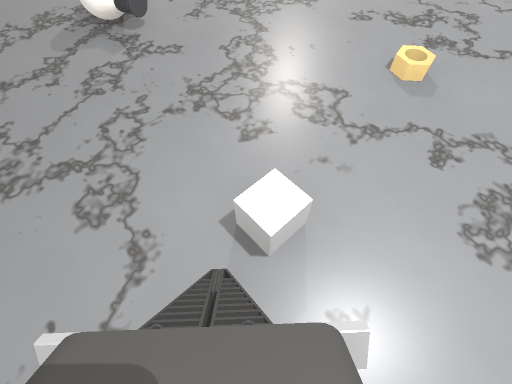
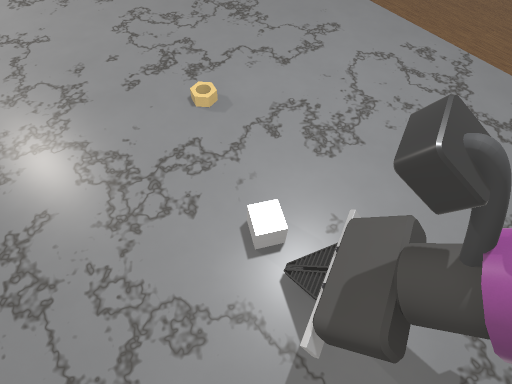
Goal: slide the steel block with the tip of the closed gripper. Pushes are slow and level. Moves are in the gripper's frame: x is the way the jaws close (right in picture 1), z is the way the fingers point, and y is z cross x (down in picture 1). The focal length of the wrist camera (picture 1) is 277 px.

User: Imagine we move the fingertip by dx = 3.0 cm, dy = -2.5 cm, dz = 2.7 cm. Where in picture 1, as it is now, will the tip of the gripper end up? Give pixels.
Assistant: (268, 219)

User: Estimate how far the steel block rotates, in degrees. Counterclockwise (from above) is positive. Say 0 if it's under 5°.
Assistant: 0
